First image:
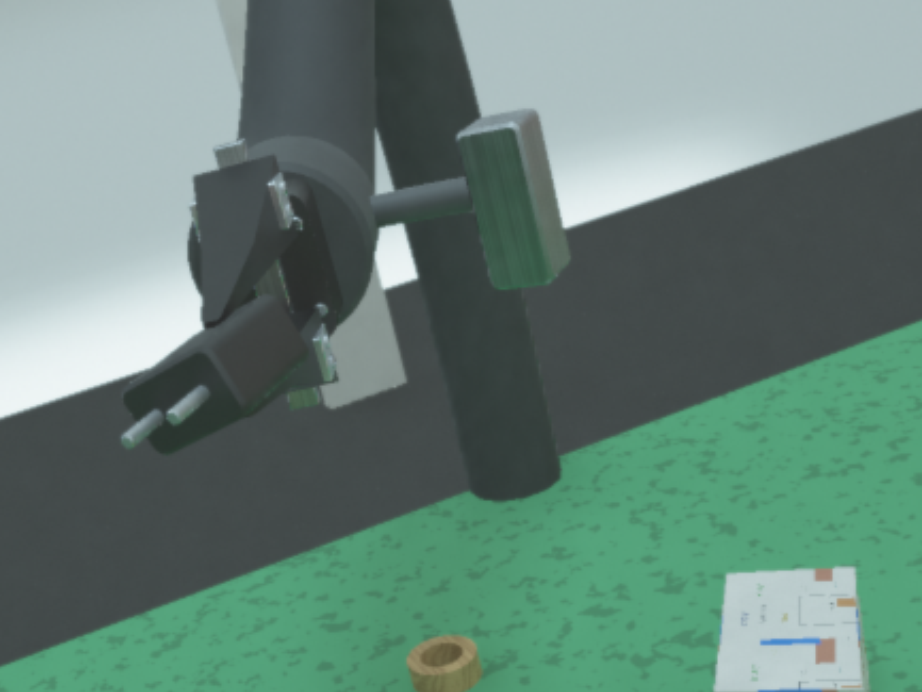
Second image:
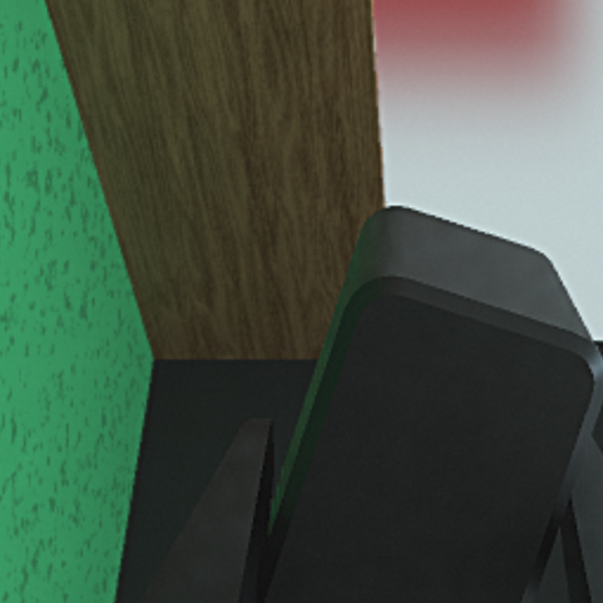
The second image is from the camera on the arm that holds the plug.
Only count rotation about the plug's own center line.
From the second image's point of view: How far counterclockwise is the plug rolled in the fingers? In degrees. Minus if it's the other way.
-19
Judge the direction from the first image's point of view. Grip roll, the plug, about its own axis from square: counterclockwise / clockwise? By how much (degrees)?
counterclockwise, 19 degrees
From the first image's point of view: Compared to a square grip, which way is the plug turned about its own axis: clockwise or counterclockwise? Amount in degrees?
counterclockwise, 19 degrees
